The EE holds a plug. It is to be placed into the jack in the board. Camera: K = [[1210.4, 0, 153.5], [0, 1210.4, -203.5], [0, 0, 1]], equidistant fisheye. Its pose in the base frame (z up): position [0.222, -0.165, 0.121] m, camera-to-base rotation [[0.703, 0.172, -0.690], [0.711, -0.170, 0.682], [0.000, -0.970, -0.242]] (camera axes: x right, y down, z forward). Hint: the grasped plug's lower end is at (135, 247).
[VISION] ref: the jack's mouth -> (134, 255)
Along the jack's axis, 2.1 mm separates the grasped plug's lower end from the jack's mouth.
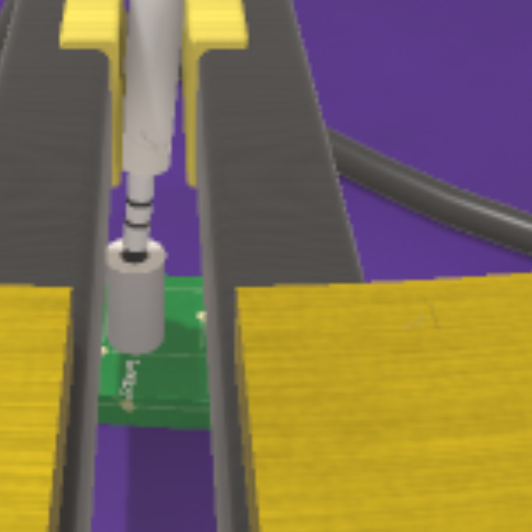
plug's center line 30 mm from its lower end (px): (152, 55)
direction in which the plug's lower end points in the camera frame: [-0.08, 0.97, 0.24]
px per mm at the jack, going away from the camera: 4.1
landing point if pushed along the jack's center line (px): (135, 259)
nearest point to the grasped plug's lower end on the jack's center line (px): (134, 243)
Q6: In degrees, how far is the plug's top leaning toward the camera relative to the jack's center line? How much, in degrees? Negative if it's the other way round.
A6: 0
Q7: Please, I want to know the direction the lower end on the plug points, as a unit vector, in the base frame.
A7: [-0.05, -0.06, -1.00]
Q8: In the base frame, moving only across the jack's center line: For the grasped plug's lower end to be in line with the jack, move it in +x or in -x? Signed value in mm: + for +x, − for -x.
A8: -0.8
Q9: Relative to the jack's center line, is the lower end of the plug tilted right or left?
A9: left
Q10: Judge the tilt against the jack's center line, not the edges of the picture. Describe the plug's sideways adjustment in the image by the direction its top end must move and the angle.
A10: Left, 5°
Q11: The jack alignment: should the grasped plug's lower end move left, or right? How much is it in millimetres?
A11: left, 0.1 mm
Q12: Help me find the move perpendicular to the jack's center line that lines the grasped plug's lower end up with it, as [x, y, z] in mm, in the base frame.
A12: [-0.8, 0.7, 0.0]
